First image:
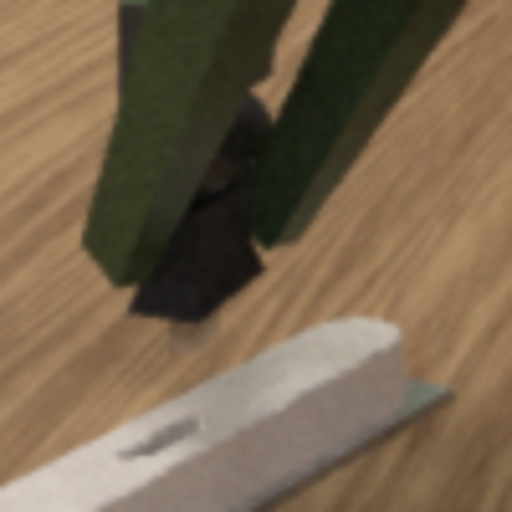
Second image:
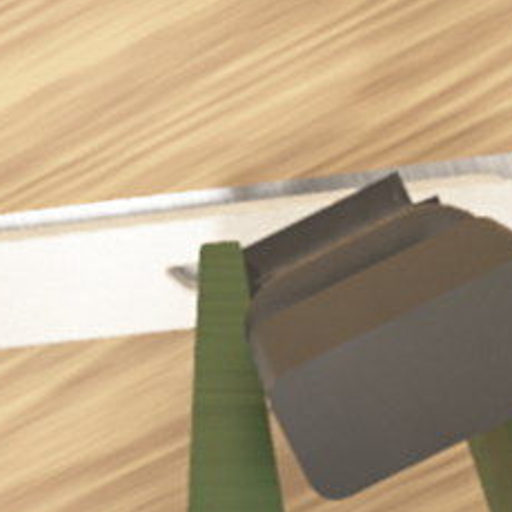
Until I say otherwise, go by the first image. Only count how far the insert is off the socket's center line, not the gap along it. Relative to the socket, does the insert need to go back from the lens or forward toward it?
Forward toward the lens, 16 mm.
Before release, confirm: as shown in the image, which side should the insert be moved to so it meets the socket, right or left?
Left
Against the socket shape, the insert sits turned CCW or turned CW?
CCW
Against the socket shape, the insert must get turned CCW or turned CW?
CW
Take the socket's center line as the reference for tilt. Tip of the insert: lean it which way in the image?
Right
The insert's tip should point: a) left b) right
b
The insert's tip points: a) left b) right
a
